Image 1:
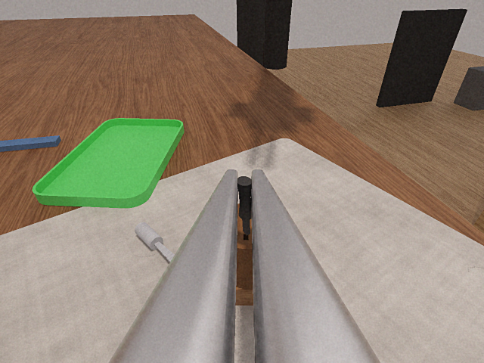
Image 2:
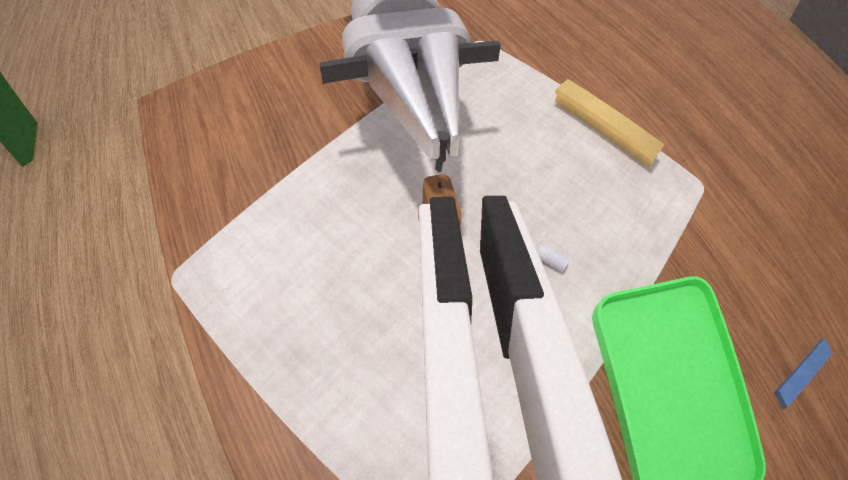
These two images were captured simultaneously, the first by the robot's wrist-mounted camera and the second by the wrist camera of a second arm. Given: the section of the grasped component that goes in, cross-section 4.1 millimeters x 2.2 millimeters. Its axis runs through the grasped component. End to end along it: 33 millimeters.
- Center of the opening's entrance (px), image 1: (246, 237)
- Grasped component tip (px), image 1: (246, 232)
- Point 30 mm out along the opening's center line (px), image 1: (246, 195)
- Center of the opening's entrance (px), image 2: (439, 185)
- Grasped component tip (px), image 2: (438, 170)
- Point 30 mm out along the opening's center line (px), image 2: (442, 155)
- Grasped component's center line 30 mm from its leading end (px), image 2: (442, 139)
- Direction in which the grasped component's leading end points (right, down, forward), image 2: [-0.06, 0.49, 0.87]
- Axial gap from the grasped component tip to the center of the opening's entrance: 9.0 mm
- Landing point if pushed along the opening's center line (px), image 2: (437, 178)
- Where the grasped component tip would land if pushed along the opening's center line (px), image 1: (246, 244)
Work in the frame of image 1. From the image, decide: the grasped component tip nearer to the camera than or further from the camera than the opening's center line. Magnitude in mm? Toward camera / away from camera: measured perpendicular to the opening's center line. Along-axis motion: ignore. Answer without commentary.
Nearer, 5.3 mm
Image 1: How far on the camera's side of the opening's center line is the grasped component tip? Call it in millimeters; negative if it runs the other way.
5.3
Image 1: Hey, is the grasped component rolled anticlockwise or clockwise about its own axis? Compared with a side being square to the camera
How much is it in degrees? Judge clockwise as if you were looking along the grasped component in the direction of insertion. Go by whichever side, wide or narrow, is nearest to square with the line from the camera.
Hard to tell from this view: somewhere between 1 degree clockwise and 43 degrees anticlockwise. A closer look or another angle would help.
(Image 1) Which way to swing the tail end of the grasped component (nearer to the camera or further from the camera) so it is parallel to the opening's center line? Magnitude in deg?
0 degrees
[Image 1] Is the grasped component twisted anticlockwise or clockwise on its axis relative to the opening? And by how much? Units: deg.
Unclear from this view: somewhere between 23 degrees anticlockwise and 67 degrees anticlockwise. A closer look or another angle would help.
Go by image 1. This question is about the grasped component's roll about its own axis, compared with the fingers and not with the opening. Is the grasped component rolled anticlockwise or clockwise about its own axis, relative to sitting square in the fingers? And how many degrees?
Can't tell exactly from this view: probably between 6 degrees clockwise and 38 degrees anticlockwise. A closer look or another angle would help.
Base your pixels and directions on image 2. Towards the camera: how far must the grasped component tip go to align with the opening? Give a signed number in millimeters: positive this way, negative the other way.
5.0
